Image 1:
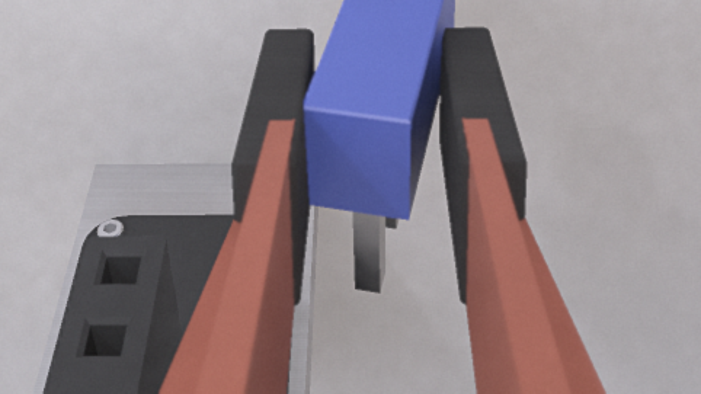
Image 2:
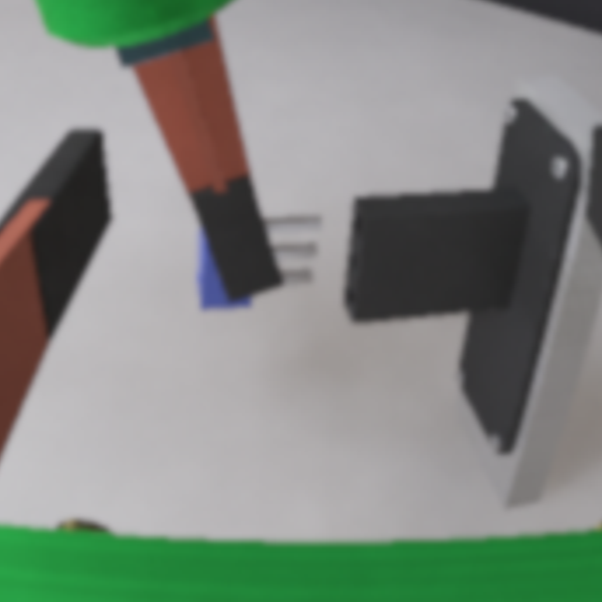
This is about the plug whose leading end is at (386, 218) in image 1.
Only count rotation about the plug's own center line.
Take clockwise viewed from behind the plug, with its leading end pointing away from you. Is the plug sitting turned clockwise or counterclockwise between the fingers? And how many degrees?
12.1 degrees clockwise

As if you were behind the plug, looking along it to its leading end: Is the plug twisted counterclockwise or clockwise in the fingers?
Clockwise

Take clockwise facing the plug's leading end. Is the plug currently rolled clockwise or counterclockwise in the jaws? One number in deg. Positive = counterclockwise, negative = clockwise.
12.1
